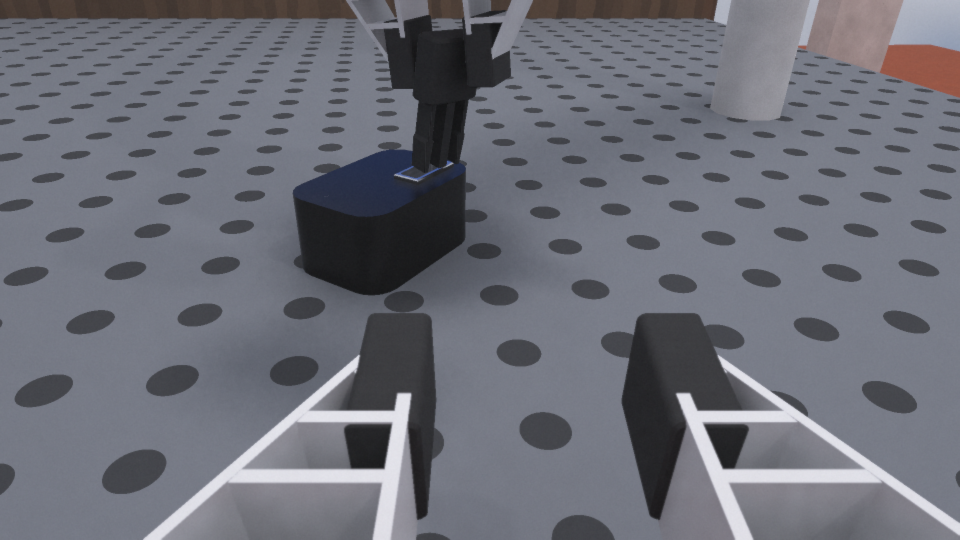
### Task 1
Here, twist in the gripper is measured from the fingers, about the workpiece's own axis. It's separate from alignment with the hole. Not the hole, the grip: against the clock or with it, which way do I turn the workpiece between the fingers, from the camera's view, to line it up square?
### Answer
against
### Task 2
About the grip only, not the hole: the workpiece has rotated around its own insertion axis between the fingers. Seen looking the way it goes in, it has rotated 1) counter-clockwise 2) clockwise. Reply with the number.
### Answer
2
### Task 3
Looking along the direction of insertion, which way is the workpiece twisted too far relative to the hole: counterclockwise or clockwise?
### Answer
clockwise
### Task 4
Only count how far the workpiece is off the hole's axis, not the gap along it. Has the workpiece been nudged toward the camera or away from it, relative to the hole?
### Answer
Toward it
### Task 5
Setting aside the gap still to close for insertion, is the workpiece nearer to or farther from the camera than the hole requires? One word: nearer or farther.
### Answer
nearer
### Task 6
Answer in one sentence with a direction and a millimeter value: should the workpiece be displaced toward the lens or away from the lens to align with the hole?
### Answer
It should be displaced 3.0 mm away from the lens.
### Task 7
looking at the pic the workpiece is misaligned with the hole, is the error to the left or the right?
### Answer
to the right
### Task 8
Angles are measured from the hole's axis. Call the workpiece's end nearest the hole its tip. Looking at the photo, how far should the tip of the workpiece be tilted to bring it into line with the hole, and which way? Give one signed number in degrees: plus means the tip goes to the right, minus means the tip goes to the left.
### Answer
7.6°
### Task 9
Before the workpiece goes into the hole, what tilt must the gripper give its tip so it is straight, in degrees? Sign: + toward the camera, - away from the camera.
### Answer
+5.2°
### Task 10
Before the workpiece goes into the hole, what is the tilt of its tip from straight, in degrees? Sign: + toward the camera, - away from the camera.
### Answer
-5.2°
